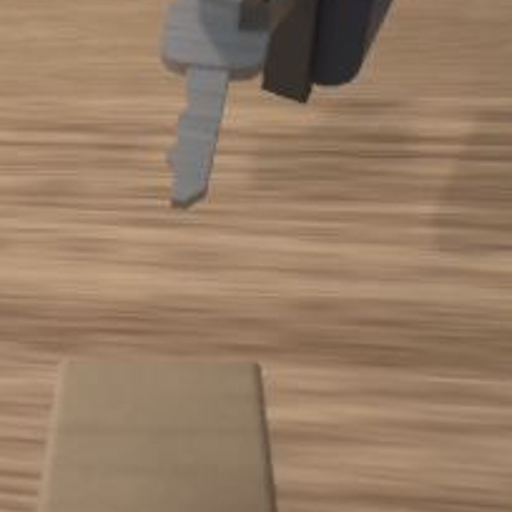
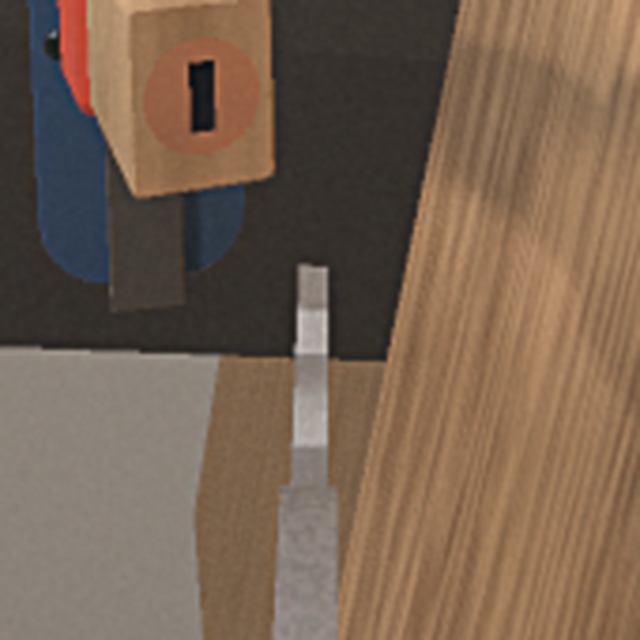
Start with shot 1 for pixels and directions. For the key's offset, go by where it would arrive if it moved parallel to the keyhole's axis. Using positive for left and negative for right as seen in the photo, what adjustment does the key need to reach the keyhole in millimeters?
+2.3 mm
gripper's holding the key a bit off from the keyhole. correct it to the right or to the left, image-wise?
to the left
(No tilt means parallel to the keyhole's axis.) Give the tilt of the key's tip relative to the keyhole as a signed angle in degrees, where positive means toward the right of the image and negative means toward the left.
-10.7°
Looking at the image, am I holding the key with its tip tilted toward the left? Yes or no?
Yes
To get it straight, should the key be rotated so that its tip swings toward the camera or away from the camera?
Toward the camera
